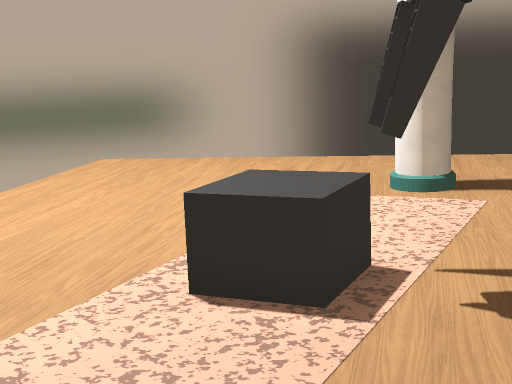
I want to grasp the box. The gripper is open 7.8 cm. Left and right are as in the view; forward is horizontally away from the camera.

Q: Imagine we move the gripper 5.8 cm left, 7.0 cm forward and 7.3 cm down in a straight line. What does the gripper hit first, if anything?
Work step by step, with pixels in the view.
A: Path of the gripper's tip: (383, 130) to (309, 204)
Height above the table: 12.1 cm to 4.8 cm
After 5.8 cm, a finger hits the box at (358, 179).
Answer: The box
